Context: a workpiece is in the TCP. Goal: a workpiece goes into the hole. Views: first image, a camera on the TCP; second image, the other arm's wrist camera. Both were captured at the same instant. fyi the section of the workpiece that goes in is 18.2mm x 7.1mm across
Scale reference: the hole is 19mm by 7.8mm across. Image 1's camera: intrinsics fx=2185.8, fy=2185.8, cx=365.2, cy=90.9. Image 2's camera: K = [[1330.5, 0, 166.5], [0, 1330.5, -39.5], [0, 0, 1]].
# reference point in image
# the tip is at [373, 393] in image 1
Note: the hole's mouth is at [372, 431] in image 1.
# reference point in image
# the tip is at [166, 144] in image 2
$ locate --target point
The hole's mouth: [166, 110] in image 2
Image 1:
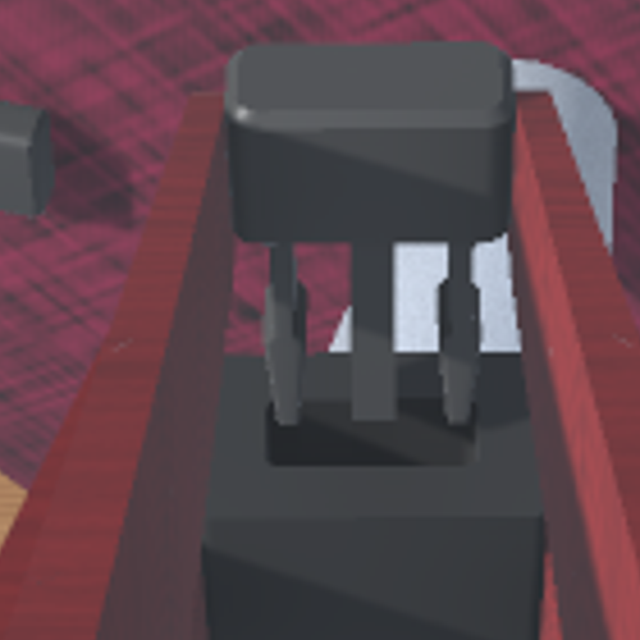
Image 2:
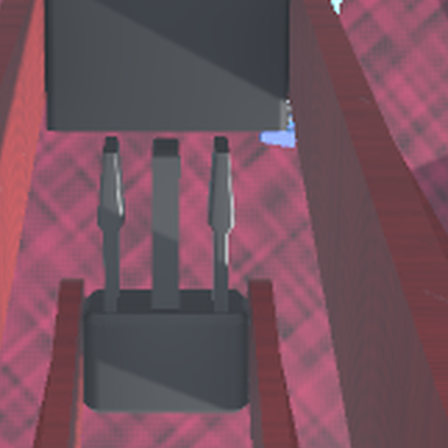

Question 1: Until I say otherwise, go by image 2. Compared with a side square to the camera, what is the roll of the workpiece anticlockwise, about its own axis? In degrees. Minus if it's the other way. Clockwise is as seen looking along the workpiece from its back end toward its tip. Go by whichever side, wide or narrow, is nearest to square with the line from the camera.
0.0

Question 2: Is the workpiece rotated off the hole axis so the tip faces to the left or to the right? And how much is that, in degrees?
0.0°
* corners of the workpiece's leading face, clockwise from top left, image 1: [279, 364], [465, 362], [468, 423], [277, 425]
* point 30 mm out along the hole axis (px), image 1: [369, 180]
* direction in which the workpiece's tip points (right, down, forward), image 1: [0.01, 0.77, 0.64]
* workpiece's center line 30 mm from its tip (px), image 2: [166, 357]
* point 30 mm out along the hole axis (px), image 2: [166, 325]
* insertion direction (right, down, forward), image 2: [0.00, -0.99, -0.17]
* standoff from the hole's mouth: 4.8 mm
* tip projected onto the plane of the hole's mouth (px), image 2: [166, 109]
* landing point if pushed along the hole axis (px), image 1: [373, 430]

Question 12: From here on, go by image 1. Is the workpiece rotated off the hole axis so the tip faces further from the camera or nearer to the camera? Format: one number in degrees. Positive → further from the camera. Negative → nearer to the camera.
0.0

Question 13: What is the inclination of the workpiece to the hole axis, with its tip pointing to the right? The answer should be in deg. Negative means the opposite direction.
0.0
